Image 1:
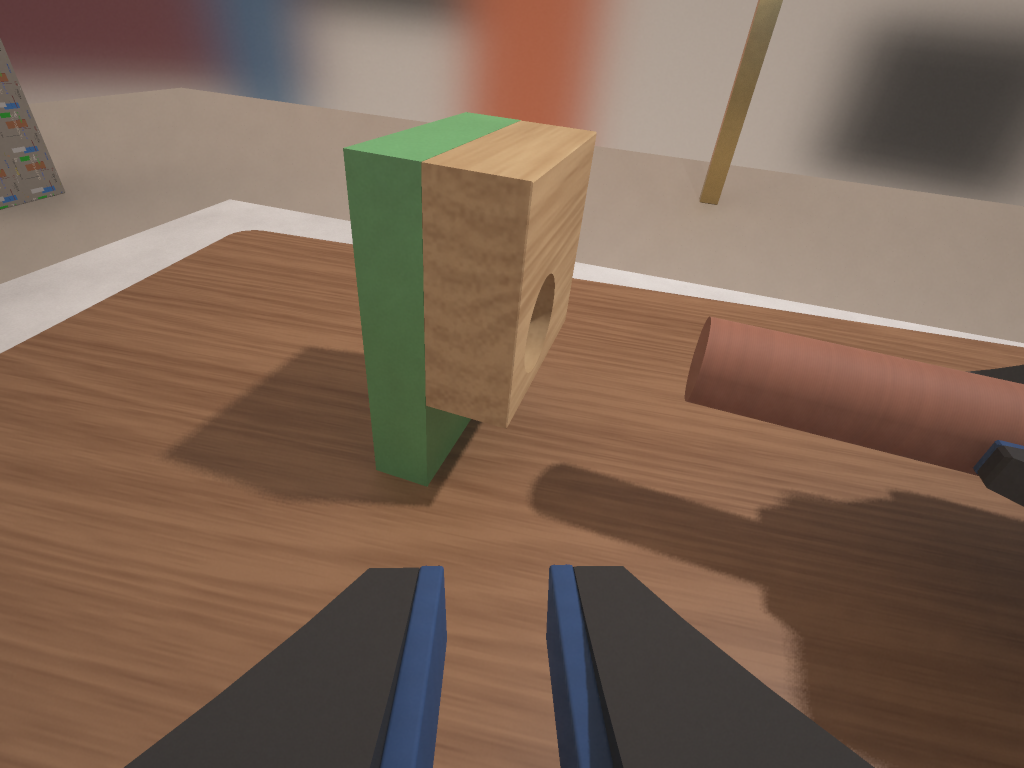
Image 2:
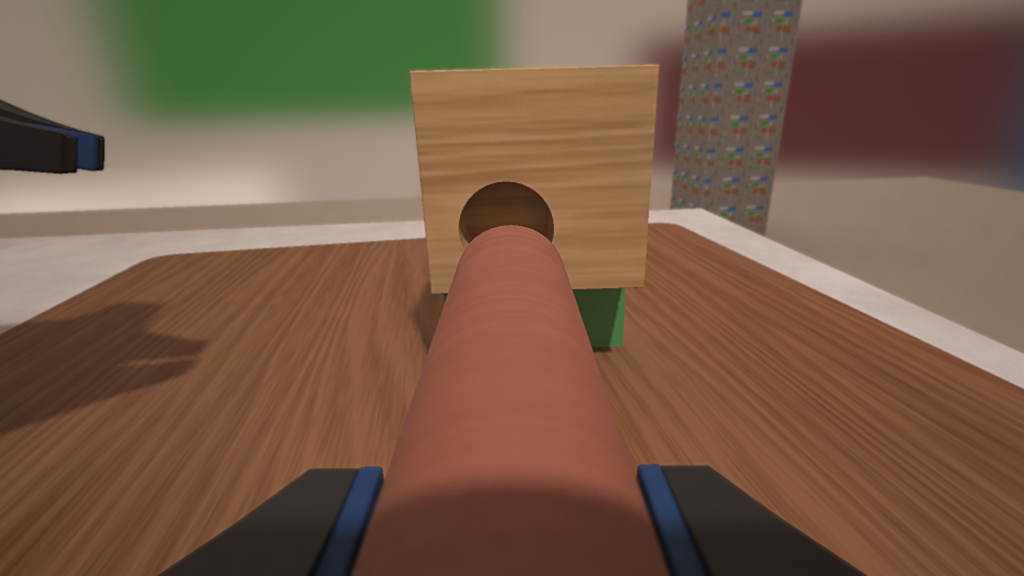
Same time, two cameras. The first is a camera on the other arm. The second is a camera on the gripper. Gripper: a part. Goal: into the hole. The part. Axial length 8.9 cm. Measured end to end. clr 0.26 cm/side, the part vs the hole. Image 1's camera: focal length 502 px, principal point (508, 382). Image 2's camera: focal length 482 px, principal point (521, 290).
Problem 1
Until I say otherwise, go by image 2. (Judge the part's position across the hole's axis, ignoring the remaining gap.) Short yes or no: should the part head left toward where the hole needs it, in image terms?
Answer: Yes
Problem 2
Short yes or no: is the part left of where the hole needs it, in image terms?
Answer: No
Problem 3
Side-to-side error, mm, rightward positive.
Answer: 1.3 mm
